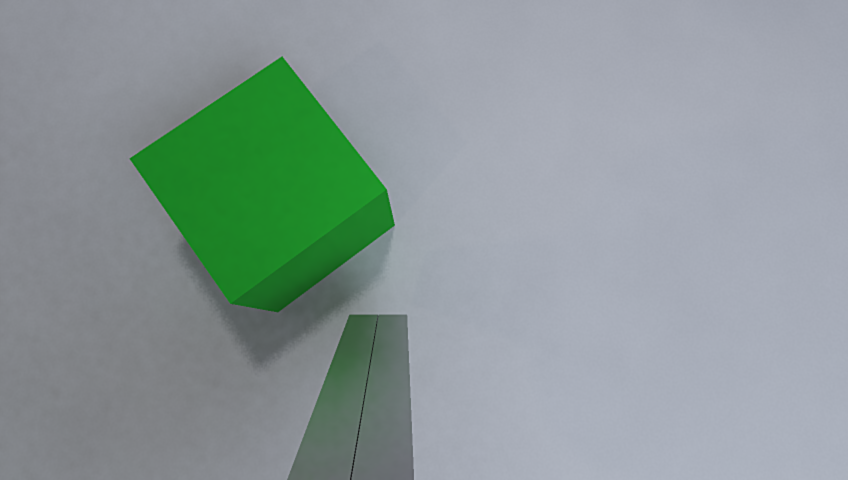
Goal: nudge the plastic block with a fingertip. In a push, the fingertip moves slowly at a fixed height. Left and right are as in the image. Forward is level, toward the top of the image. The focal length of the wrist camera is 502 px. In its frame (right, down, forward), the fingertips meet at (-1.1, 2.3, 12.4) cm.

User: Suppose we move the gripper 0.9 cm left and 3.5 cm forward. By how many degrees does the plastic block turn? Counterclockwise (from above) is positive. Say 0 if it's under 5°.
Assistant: 23

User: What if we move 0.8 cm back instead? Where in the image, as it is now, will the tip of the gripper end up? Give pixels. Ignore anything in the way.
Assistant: (379, 365)

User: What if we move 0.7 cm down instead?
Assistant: (381, 334)
